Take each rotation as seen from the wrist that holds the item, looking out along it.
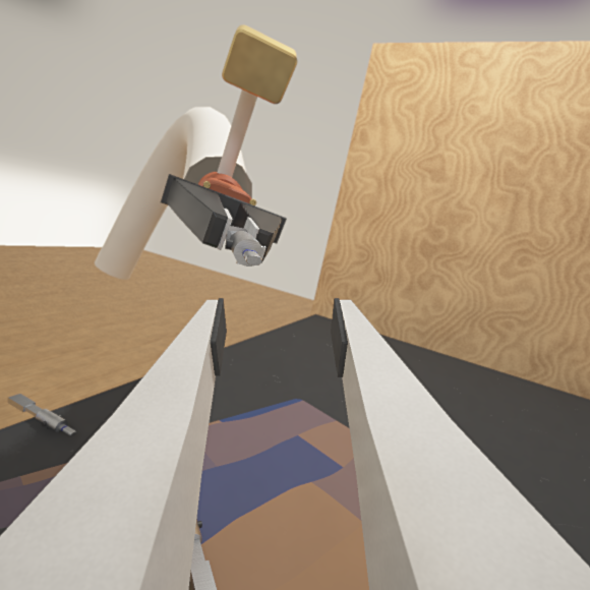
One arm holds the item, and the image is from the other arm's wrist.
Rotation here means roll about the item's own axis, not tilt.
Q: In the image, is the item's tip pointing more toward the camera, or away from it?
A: toward

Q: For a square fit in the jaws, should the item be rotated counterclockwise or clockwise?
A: counterclockwise
